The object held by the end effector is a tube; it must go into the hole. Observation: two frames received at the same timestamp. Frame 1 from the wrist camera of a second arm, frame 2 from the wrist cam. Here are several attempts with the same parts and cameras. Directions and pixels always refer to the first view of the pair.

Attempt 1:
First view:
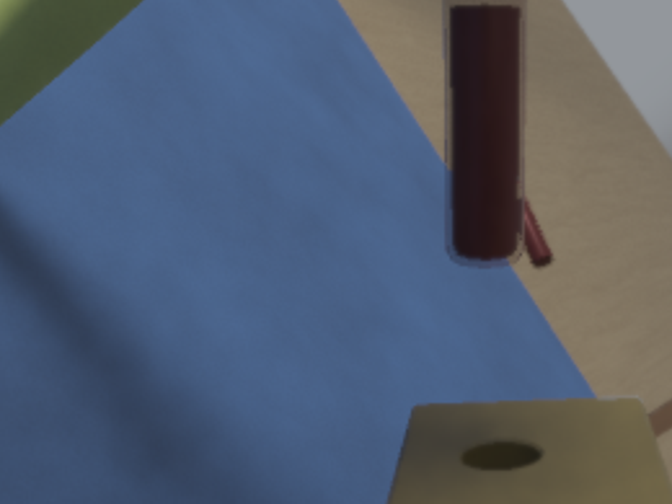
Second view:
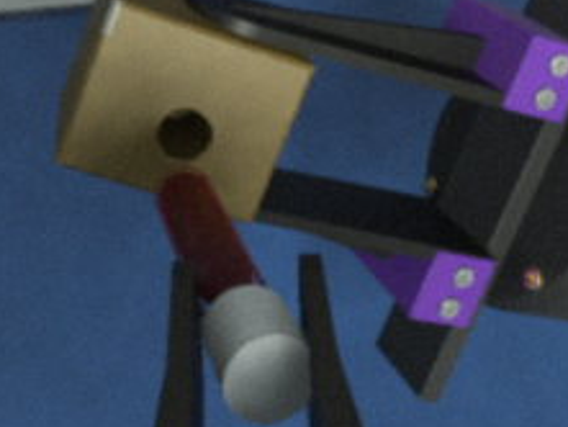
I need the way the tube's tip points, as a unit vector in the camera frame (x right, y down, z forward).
[-0.01, 0.95, 0.30]

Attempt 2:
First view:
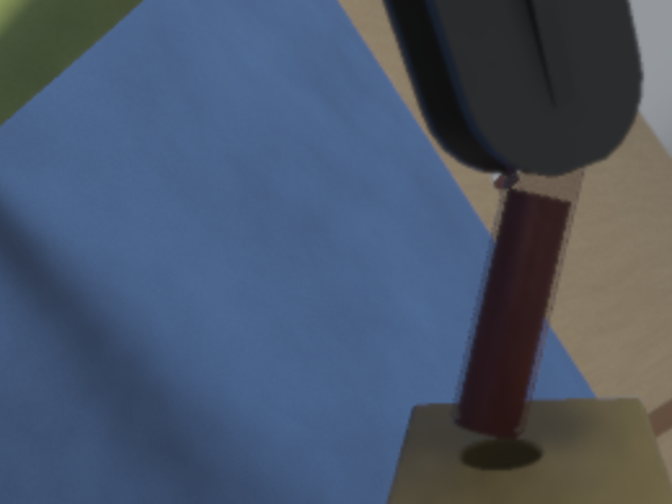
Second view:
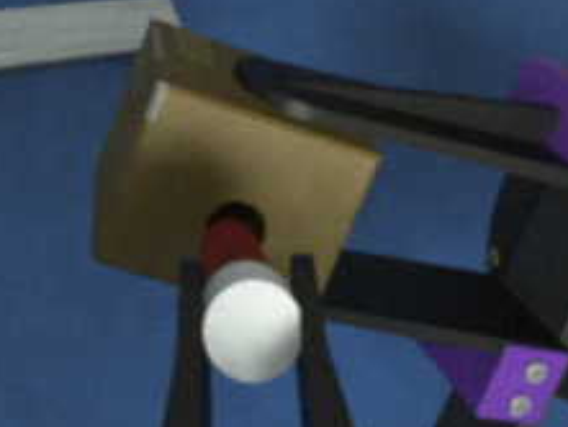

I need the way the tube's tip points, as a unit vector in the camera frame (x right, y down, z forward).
[-0.22, 0.97, 0.05]

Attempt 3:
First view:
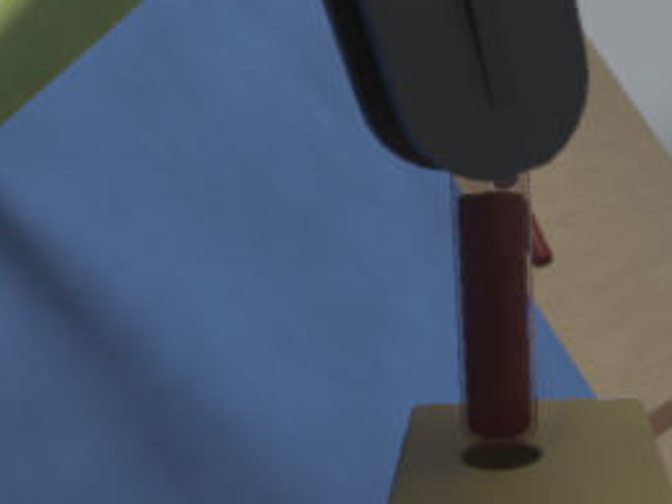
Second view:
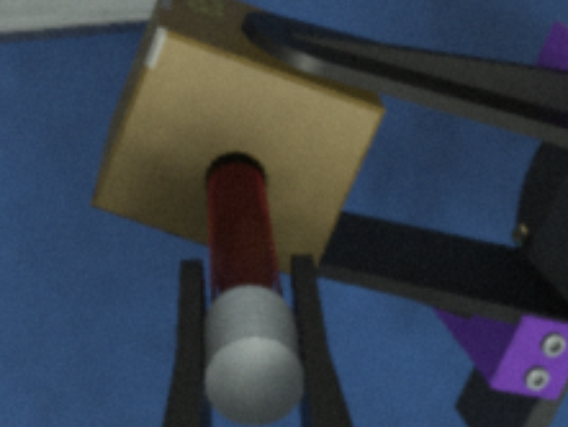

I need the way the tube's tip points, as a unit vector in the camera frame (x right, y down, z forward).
[0.03, 0.98, 0.21]

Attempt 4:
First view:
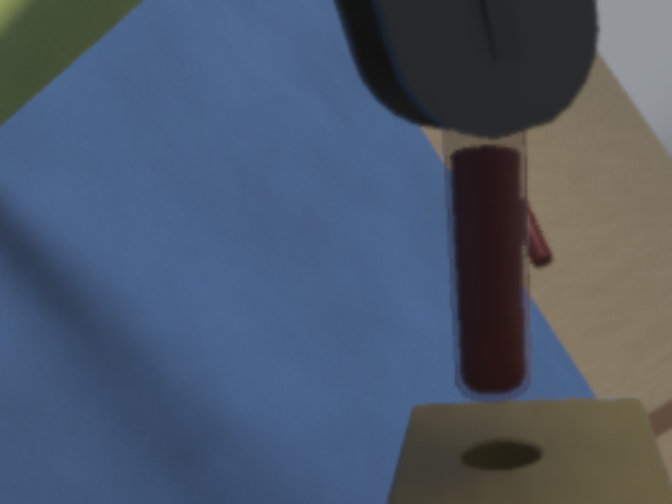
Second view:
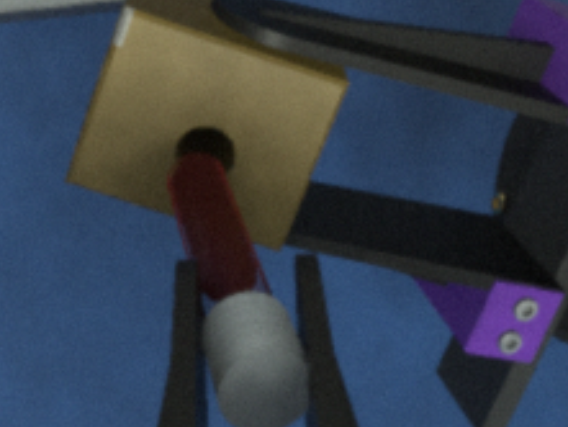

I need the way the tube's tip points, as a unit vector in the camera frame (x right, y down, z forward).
[0.03, 0.93, 0.37]
